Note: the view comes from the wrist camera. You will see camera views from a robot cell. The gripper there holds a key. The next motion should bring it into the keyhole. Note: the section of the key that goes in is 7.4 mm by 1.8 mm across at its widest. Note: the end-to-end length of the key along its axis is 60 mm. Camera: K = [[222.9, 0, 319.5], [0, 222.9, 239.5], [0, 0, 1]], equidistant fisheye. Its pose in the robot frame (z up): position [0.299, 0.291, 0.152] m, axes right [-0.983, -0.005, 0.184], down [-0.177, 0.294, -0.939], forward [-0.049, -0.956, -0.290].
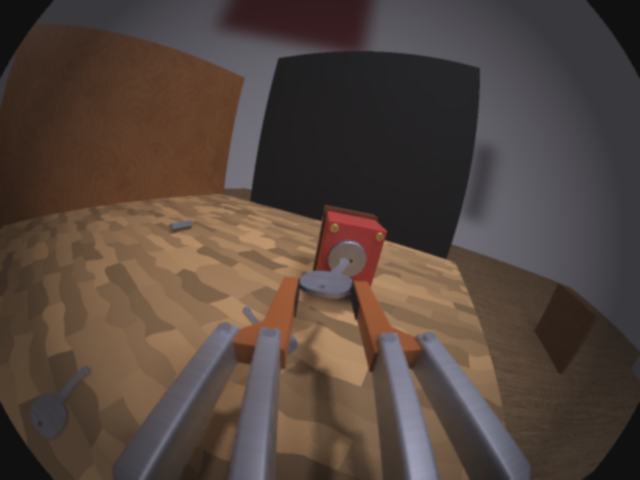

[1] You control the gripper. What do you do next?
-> Tilt the key's tail end 16° right and 11° away from the camera, pivoting on its tip. Turn it 7° clockwise, as seen from its tail end. Move the key 1.4 mm right and 8.0 mm away from the camera. Then slide it straight in.

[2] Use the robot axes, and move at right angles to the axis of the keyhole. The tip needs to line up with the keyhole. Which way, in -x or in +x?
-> -x

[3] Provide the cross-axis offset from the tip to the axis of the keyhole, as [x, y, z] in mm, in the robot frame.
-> [-4.9, 0.0, -6.5]

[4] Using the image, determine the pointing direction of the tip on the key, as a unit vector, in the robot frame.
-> [-0.33, -0.94, -0.03]

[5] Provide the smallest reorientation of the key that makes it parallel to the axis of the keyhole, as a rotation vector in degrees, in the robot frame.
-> [-2, 0, 19]
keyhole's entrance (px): [347, 260]
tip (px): [345, 259]
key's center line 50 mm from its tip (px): [324, 286]
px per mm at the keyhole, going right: 1.2
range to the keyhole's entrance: 17.9 cm
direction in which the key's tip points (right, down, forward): [0.33, -0.19, 0.93]
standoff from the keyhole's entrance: 16.1 mm
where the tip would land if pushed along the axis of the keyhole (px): [343, 251]
